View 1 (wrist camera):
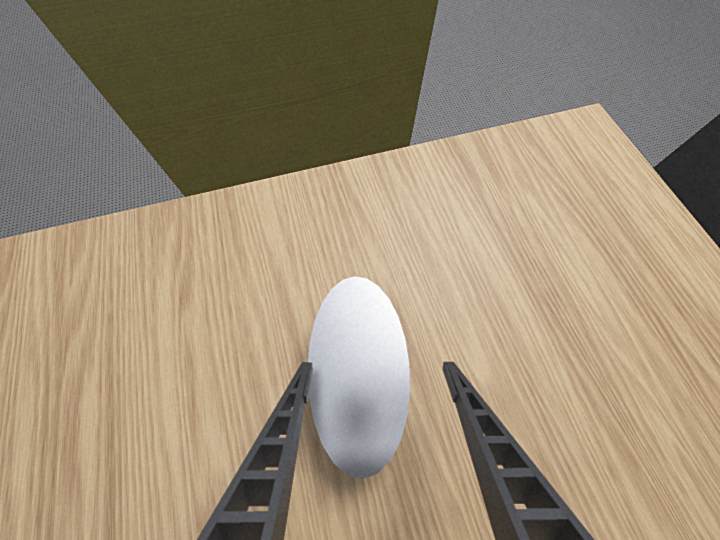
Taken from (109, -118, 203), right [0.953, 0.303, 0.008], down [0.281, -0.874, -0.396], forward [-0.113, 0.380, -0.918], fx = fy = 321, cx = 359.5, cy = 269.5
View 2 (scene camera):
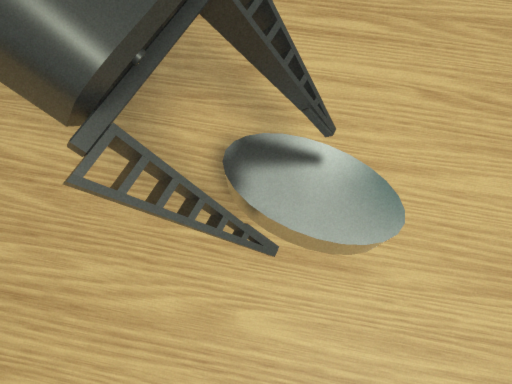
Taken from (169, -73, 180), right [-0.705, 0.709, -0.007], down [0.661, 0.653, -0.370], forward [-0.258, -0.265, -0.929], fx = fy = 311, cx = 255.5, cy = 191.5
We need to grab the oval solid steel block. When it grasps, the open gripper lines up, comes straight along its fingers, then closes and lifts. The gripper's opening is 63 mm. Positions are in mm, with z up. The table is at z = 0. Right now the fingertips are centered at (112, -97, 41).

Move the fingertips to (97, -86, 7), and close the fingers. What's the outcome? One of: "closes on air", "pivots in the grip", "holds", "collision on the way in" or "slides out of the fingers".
holds

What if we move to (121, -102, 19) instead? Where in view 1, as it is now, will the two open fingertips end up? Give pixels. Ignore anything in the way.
(330, 384) and (446, 383)

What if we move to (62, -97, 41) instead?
(219, 334) and (345, 334)
